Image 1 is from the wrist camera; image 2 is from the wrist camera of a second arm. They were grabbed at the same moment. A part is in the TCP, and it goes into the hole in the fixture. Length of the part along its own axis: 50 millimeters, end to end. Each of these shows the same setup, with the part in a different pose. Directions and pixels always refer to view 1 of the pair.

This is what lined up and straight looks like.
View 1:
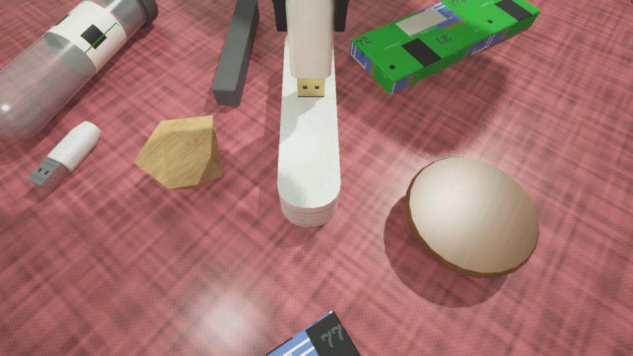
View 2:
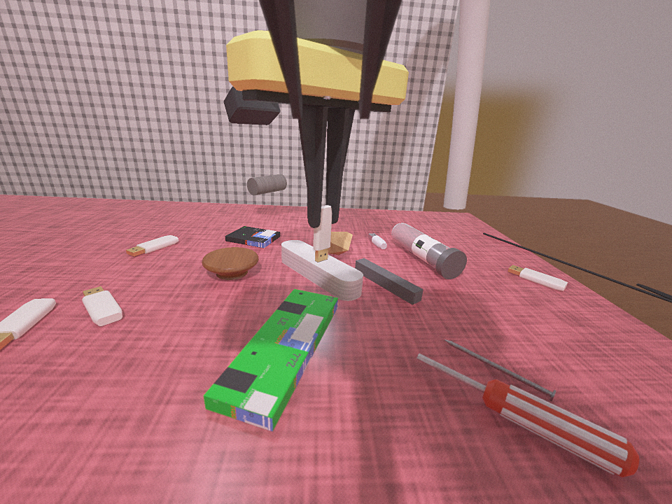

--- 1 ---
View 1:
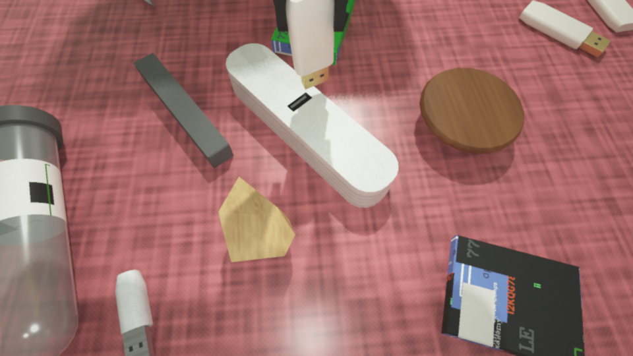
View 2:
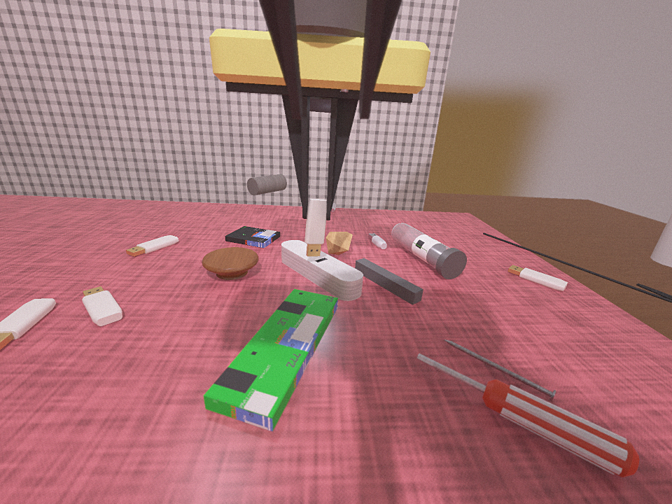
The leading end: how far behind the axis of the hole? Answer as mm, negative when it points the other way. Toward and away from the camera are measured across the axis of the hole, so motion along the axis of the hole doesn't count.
6
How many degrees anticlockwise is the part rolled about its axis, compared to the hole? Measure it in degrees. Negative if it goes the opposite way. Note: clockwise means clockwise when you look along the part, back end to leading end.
-19
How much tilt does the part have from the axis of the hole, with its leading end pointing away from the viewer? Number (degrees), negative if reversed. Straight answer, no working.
7
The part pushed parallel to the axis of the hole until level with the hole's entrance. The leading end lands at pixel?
[315, 91]
